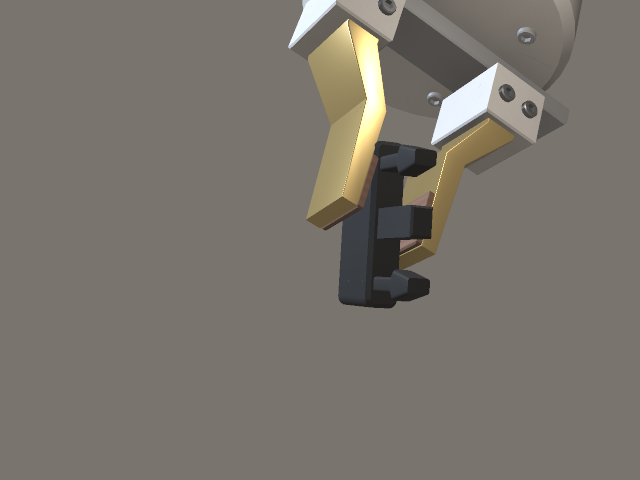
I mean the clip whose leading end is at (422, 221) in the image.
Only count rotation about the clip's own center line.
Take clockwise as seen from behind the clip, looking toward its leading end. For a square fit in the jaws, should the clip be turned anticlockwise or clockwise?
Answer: anticlockwise
